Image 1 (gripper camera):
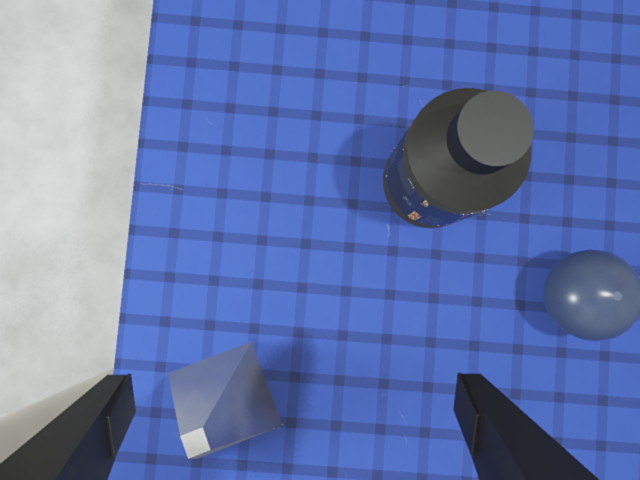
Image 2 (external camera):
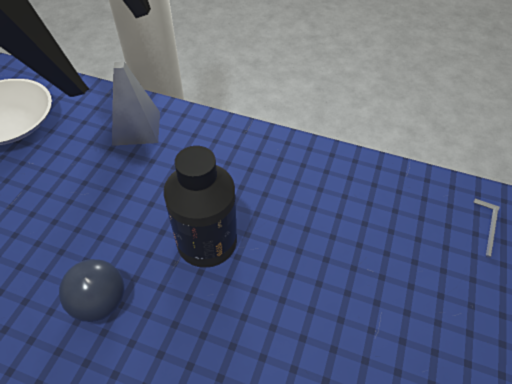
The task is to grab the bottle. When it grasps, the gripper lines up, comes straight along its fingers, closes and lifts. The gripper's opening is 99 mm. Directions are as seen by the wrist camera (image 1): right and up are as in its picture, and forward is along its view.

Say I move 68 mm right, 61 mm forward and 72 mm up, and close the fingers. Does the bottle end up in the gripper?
No
